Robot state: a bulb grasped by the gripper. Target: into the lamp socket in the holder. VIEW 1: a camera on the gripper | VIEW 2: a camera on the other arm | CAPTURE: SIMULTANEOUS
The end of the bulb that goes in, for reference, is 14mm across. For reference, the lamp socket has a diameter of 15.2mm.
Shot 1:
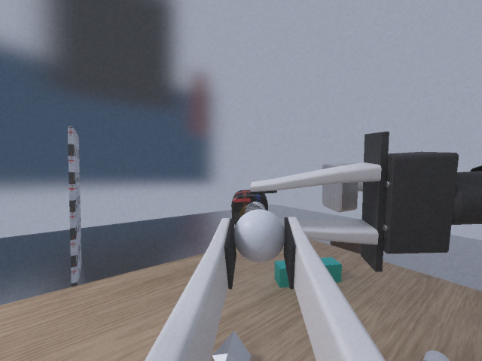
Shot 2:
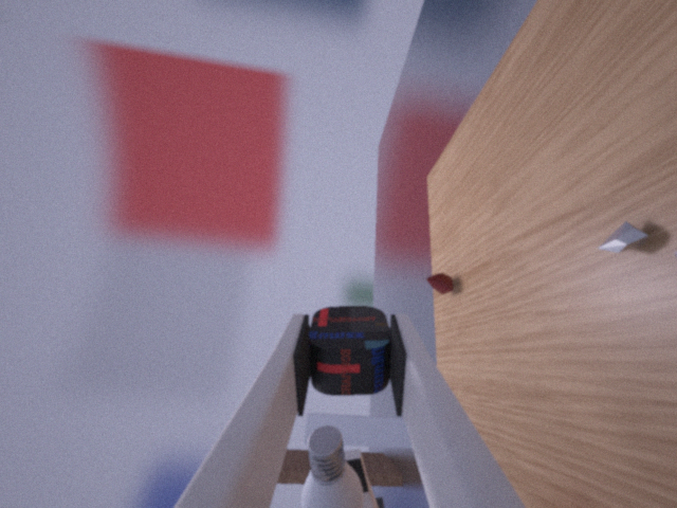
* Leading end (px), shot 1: (255, 211)
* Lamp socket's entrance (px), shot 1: (249, 213)
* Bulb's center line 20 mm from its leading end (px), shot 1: (257, 225)
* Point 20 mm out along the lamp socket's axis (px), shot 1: (249, 223)
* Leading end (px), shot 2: (324, 439)
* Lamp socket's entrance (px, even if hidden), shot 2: (354, 367)
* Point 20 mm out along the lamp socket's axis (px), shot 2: (354, 410)
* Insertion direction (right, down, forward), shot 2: [0.00, -0.96, -0.27]
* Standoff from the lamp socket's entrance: 29 mm
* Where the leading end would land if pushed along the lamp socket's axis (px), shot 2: (322, 376)
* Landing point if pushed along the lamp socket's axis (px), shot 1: (254, 199)

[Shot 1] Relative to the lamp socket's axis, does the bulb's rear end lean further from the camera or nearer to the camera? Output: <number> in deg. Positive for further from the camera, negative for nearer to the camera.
5

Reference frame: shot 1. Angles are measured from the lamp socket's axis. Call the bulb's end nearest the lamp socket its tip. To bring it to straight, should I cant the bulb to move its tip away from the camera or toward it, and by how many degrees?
Tip away from the camera, 5°

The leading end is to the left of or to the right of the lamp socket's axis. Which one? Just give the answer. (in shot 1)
Right

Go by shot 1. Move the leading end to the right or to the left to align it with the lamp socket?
Left

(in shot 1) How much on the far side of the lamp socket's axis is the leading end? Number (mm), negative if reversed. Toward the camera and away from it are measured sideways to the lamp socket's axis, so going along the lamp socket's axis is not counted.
-11

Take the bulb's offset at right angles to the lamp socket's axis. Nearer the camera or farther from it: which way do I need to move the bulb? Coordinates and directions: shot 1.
Farther from it.

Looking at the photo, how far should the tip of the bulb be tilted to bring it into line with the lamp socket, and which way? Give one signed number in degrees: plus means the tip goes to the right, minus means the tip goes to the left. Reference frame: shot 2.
5°
